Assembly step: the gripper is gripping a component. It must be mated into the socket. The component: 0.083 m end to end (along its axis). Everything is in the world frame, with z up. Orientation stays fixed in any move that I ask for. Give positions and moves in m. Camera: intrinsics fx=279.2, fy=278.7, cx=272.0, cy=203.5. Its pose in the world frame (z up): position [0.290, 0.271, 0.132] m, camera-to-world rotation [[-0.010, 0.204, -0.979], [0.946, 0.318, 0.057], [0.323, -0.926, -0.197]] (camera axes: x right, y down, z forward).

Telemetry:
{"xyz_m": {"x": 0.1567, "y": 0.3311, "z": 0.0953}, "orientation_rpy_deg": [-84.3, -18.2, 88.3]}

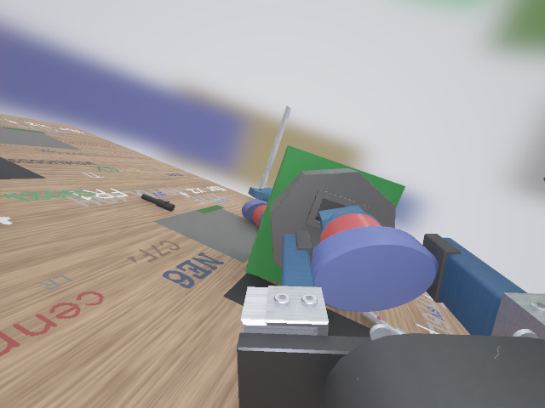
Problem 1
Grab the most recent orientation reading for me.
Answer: [-84.3, -18.2, 88.3]
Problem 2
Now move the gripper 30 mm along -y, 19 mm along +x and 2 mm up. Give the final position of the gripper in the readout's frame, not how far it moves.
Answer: {"x": 0.1757, "y": 0.3011, "z": 0.0973}
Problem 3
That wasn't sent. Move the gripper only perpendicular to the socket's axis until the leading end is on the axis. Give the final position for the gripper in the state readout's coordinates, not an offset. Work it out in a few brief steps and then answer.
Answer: Now at {"x": 0.1567, "y": 0.3311, "z": 0.0953}
Move by {"x": 0.0000, "y": 0.0028, "z": -0.0015}
x: 0.1567 + 0.0000 = 0.1567
y: 0.3311 + 0.0028 = 0.3339
z: 0.0953 - 0.0015 = 0.0938
Final answer: {"x": 0.1567, "y": 0.3339, "z": 0.0938}
